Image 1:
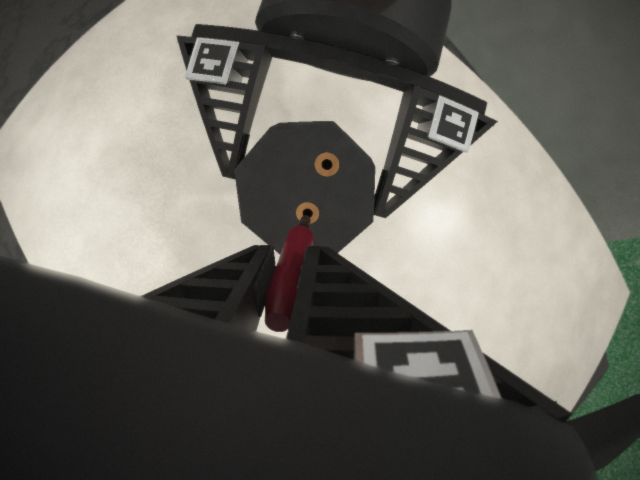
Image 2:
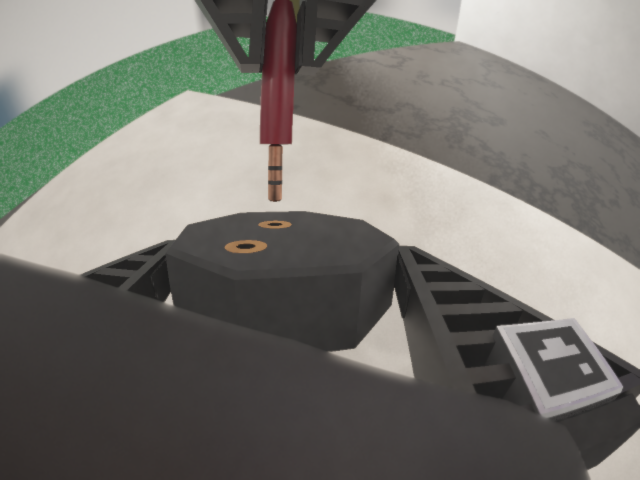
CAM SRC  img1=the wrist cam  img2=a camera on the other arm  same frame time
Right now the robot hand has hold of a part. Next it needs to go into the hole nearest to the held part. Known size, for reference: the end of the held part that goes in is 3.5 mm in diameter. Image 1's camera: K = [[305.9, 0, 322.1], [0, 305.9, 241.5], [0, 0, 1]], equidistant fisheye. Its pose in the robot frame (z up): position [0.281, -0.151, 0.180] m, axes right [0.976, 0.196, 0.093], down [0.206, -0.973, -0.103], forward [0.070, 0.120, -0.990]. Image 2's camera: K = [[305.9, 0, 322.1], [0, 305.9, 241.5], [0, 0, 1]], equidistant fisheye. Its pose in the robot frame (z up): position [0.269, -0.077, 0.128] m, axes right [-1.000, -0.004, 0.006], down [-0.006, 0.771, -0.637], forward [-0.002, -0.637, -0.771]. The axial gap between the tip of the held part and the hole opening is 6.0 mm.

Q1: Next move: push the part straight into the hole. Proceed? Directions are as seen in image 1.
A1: Yes. It's lined up and straight, so guide it straight in.
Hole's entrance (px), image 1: (307, 213)
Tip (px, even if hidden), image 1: (305, 219)
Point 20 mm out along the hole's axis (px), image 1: (300, 237)
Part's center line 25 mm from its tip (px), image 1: (295, 255)
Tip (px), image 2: (275, 201)
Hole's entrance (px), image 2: (275, 224)
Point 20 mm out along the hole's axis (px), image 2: (275, 144)
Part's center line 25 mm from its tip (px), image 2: (277, 100)
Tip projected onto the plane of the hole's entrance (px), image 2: (275, 224)
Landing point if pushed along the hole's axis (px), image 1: (307, 213)
